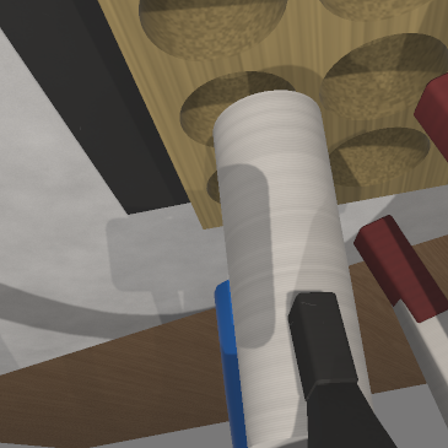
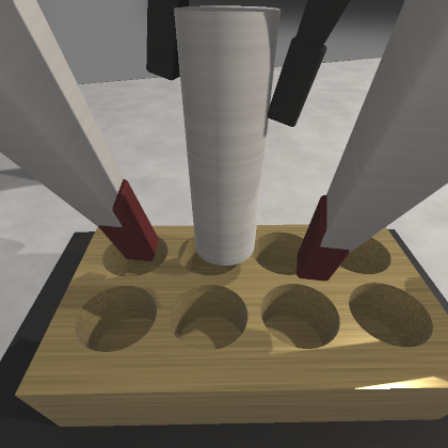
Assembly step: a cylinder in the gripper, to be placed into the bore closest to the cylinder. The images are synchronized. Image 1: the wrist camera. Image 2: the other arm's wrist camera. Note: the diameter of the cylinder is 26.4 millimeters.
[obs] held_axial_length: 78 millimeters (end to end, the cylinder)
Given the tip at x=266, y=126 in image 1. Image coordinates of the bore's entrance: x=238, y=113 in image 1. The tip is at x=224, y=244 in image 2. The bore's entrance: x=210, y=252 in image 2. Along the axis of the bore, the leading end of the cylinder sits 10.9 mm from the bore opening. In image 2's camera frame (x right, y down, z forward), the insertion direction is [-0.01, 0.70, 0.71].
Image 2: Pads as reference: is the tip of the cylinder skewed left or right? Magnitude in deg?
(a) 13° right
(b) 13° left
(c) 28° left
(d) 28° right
a
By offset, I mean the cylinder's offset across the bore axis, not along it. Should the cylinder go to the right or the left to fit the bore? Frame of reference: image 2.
It should go to the left.
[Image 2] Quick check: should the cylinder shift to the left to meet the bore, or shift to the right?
It should shift to the left.
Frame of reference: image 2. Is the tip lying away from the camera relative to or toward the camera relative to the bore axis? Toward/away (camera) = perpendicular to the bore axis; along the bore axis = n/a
toward
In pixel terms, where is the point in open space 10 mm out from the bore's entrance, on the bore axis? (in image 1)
x=242, y=145
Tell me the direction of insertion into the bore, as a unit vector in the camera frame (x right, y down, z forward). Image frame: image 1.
[-0.07, -0.94, 0.32]
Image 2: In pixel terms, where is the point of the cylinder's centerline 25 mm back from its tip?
x=225, y=195
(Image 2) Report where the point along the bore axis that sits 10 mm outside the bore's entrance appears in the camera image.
x=209, y=236
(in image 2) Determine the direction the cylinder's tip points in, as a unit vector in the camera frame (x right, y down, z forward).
[-0.01, 0.70, 0.71]
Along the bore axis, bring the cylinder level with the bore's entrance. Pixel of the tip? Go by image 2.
x=224, y=262
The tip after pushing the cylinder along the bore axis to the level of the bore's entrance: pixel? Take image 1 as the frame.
x=261, y=90
